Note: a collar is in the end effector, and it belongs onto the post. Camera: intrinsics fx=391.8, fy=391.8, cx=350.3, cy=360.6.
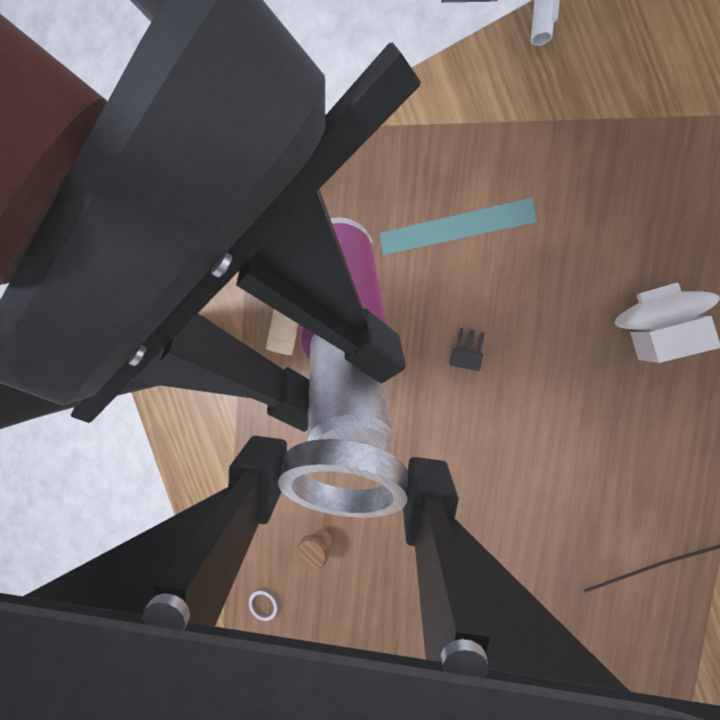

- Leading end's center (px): (345, 469)
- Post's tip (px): (350, 446)
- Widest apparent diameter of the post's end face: 71 px
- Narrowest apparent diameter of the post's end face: 39 px
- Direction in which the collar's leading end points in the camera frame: [0.12, -0.76, 0.64]
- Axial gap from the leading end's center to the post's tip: 8.2 mm
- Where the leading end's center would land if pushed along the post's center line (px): (344, 441)
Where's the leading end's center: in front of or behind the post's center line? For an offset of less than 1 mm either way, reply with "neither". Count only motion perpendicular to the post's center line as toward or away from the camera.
In front
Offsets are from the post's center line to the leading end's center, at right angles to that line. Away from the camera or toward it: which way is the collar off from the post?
toward
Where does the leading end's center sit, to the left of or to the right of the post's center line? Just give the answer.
Left
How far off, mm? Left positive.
1.7 mm
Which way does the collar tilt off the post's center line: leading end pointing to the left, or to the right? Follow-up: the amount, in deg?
Right, 10 degrees
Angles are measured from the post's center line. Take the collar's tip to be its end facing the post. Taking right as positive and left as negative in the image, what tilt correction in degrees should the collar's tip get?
-10°
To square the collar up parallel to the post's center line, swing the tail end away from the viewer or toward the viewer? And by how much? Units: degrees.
Toward, 5 degrees
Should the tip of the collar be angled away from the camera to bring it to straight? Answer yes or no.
yes
